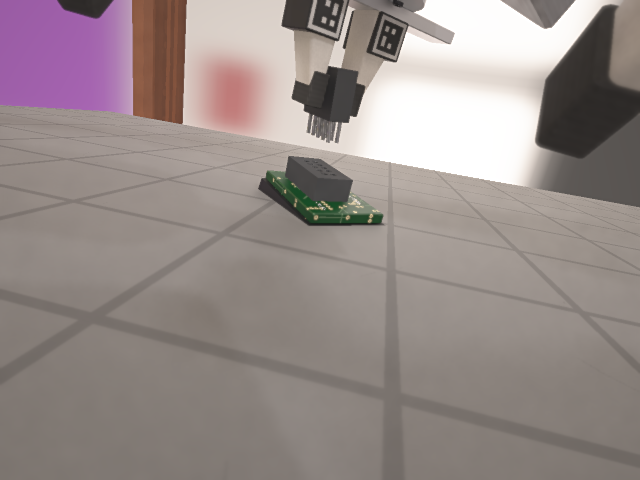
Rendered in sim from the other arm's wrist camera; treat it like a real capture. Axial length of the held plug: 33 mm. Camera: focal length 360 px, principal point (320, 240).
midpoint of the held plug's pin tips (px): (321, 137)
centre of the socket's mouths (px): (319, 167)
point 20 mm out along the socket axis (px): (328, 127)
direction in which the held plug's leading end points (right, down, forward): [-0.16, 0.89, 0.43]
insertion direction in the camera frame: [-0.21, 0.88, 0.42]
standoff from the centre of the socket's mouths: 13.0 mm
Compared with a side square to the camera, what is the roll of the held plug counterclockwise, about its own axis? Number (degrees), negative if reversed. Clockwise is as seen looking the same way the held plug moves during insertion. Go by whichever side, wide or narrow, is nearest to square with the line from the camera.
32
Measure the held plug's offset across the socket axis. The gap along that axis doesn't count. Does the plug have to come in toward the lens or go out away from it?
in
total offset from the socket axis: 10.0 mm
